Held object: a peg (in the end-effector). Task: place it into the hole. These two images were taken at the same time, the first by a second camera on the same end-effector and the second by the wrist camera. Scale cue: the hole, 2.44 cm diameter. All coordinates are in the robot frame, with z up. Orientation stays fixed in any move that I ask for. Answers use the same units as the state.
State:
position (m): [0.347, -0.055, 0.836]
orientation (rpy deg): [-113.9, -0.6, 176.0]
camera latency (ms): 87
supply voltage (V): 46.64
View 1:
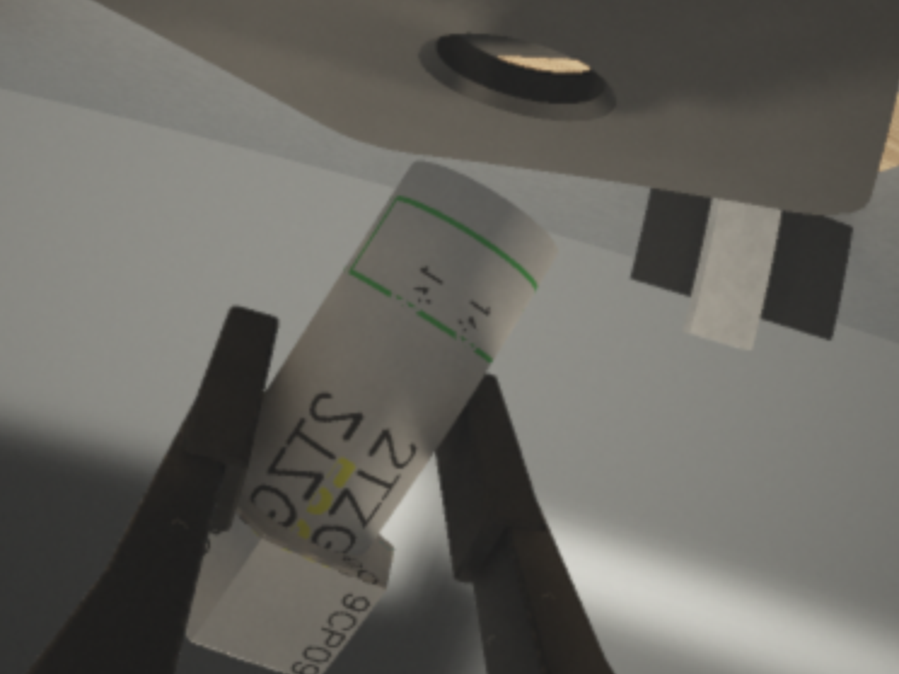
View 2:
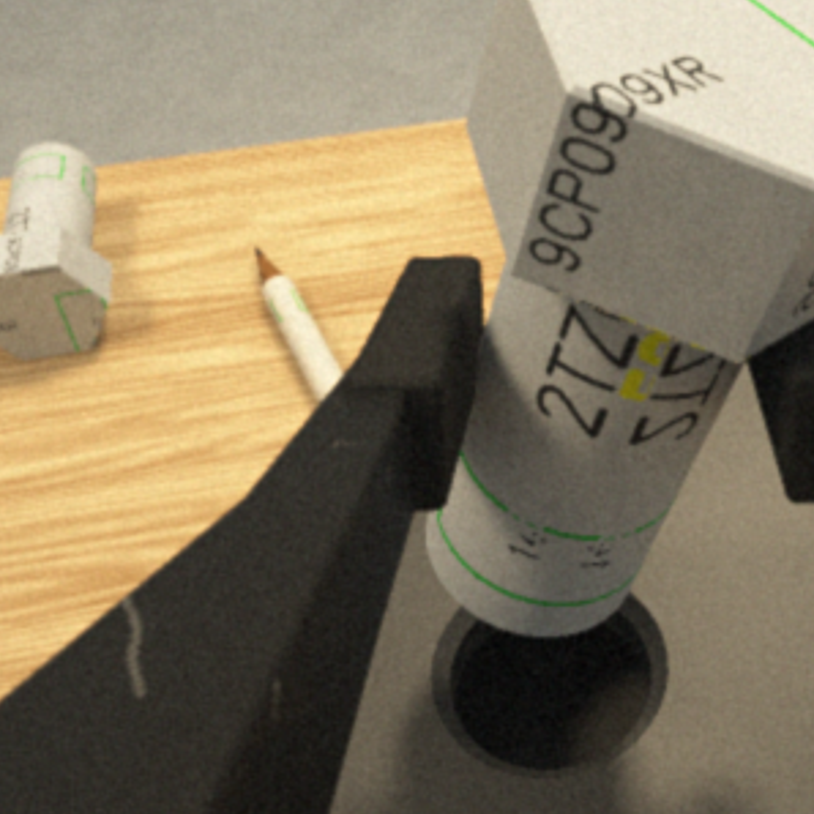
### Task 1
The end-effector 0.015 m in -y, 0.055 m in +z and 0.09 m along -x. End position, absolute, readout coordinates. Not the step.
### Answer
[0.257, -0.070, 0.891]
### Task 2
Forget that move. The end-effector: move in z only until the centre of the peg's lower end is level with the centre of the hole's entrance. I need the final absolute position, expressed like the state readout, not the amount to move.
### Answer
[0.347, -0.055, 0.818]
